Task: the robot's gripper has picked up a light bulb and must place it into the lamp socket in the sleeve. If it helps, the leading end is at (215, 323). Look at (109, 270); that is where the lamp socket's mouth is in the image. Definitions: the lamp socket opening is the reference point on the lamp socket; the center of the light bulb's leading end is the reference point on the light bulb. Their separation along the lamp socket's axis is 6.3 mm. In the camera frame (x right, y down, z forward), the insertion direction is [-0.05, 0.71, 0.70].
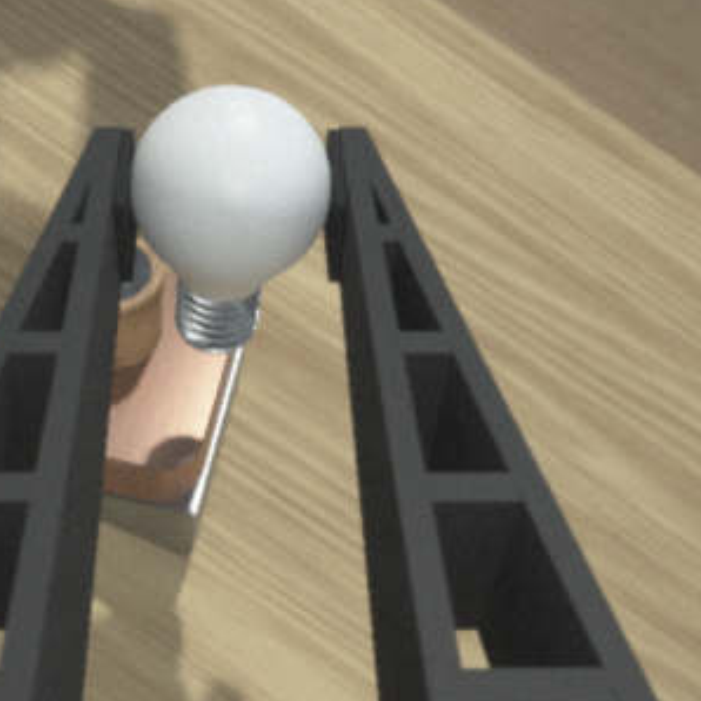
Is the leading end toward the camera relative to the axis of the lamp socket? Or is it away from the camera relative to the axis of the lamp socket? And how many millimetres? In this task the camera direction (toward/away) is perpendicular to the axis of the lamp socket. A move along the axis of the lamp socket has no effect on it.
Toward, 17.4 mm
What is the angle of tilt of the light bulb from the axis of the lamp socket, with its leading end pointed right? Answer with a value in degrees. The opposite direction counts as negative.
-1.7
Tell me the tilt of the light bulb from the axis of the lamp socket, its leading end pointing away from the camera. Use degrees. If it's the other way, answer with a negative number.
-1.6
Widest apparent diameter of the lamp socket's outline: 85 px
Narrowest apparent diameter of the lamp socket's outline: 63 px
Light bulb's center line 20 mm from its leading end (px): (224, 241)
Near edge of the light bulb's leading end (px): (216, 355)
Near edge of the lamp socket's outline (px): (107, 302)
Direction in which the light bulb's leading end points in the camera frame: [-0.08, 0.73, 0.68]
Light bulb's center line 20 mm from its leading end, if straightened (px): (220, 243)
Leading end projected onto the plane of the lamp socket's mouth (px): (213, 346)
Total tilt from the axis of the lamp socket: 2.3°
